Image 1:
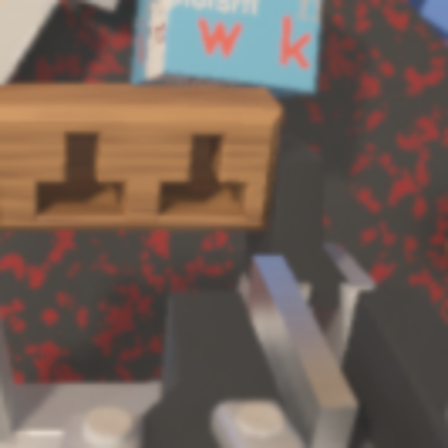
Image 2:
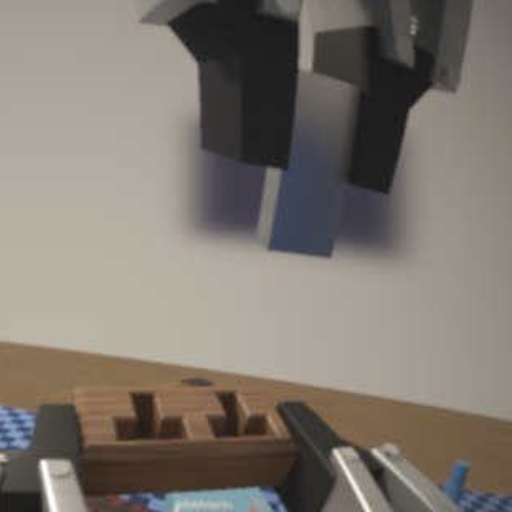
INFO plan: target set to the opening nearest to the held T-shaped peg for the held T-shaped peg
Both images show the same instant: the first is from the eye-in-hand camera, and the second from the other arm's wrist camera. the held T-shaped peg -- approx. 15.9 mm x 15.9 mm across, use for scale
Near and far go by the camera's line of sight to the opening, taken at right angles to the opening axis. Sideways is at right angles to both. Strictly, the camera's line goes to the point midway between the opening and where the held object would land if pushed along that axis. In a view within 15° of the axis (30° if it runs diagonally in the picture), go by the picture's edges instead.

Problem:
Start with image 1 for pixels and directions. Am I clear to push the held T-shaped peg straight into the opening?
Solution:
Yes. It's lined up and straight, so guide it straight in.
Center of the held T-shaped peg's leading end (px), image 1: (261, 301)
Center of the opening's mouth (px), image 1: (205, 177)
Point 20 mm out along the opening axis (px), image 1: (226, 222)
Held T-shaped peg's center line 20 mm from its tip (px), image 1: (294, 380)
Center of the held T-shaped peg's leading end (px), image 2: (282, 241)
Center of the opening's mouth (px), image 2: (237, 412)
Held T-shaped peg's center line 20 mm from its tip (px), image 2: (298, 151)
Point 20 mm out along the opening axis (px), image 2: (256, 348)
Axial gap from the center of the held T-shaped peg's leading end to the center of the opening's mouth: 47.0 mm
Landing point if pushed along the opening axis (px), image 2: (237, 412)
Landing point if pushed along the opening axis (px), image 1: (205, 177)
